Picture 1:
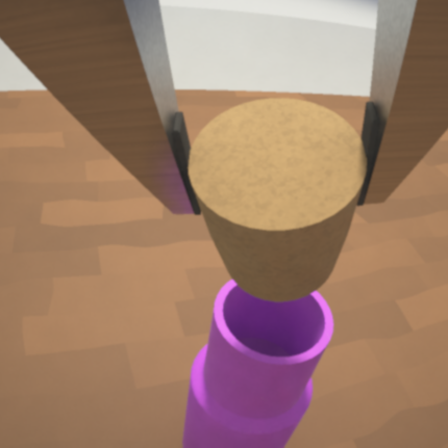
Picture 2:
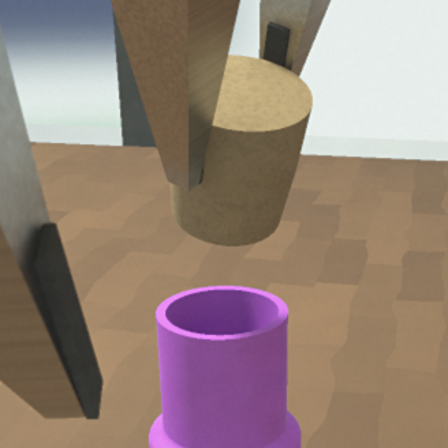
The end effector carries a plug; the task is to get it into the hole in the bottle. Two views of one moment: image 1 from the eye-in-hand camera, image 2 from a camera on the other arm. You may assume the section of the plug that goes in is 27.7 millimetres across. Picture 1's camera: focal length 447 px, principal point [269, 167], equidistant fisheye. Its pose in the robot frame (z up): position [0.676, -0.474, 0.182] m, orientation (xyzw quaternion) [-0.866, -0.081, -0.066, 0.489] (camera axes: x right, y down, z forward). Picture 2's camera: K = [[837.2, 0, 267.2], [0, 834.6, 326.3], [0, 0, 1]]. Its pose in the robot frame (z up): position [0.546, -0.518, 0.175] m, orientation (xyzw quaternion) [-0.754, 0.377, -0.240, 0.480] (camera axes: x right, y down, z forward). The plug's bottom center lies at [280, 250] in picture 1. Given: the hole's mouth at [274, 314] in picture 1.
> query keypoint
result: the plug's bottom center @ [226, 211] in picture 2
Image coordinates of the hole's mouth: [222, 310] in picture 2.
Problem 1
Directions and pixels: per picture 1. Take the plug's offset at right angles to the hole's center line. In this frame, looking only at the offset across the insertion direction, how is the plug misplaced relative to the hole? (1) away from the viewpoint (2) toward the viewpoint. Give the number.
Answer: 2
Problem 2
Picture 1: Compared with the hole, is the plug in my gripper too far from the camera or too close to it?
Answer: It's too close to the camera.
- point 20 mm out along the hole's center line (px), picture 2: [220, 233]
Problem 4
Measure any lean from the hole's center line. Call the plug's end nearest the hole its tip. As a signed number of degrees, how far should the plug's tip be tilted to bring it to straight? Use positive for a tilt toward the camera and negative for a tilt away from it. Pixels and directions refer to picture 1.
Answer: +20°
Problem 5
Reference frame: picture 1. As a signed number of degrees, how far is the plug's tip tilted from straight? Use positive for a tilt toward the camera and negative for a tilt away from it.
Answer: -20°
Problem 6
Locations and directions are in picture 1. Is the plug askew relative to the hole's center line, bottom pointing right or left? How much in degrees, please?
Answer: right, 9°
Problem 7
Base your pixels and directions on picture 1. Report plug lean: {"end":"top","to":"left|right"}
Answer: {"end":"top","to":"left"}
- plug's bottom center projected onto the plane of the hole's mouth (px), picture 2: [228, 321]
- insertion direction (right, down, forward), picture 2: [0.00, 0.91, 0.42]
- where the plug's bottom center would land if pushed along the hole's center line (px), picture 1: [257, 327]
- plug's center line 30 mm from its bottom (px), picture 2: [240, 91]
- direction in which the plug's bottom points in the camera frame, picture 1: [0.04, 0.66, 0.75]
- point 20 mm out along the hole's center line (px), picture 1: [291, 261]
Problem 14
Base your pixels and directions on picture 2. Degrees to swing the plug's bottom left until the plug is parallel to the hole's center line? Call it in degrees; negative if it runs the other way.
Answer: -6
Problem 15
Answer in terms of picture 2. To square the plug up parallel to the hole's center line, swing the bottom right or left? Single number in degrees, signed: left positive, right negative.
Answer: -6
